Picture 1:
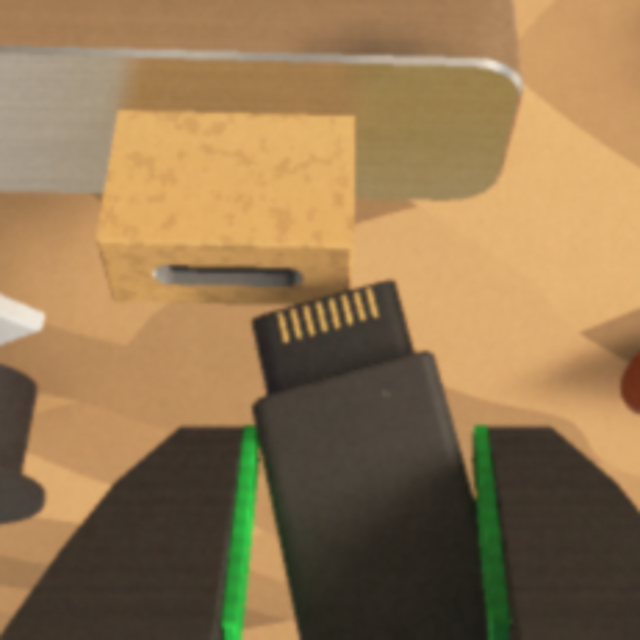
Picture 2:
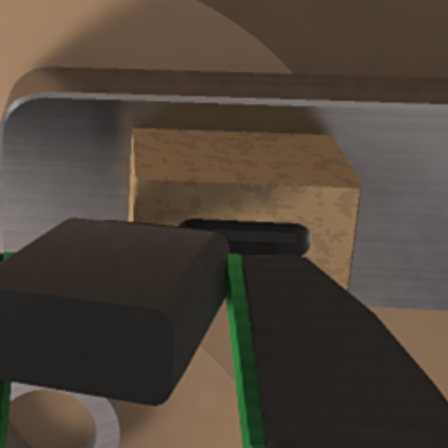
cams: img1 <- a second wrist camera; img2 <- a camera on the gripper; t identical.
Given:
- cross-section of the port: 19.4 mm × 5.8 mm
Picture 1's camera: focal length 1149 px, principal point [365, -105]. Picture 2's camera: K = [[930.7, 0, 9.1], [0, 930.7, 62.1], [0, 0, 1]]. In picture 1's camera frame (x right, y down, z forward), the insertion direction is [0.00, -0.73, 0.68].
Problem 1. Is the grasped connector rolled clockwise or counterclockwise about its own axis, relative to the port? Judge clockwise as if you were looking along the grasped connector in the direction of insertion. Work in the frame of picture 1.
Counterclockwise

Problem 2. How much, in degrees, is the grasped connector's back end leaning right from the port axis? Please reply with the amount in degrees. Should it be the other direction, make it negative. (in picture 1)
16.3

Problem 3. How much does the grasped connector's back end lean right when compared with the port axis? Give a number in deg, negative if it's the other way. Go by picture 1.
16.3

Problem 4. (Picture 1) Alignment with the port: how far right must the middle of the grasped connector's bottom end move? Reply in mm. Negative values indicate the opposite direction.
-12.4

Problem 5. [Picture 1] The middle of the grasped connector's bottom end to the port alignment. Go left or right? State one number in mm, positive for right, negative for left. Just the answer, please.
-12.4

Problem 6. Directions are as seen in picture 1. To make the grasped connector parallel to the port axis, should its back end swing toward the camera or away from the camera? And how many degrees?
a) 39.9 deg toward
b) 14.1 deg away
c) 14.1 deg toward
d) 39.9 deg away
c

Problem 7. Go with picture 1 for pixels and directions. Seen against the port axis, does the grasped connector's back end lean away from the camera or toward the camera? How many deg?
14.1 deg away
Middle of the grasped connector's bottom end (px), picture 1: [323, 300]
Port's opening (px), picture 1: [228, 276]
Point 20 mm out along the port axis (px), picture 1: [214, 438]
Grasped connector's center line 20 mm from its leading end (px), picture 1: [364, 468]
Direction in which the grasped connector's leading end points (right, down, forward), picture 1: [-0.26, -0.86, 0.45]
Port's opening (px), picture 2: [242, 238]
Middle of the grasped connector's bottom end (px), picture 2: [157, 242]
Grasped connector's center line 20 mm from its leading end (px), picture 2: [121, 279]
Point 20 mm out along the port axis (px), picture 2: [263, 316]
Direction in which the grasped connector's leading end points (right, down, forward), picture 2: [0.37, -0.05, 0.93]
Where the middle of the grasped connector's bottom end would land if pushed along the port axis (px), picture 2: [156, 233]
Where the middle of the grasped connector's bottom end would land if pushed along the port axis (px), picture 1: [324, 278]

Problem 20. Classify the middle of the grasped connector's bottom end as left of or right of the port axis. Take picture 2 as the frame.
Left

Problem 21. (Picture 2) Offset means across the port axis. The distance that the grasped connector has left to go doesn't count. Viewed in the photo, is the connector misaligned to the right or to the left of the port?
Left

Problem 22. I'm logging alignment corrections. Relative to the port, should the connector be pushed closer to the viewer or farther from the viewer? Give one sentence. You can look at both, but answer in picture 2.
It should be pushed farther from the viewer.

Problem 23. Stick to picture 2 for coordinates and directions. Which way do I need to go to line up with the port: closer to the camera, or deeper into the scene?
Deeper into the scene.
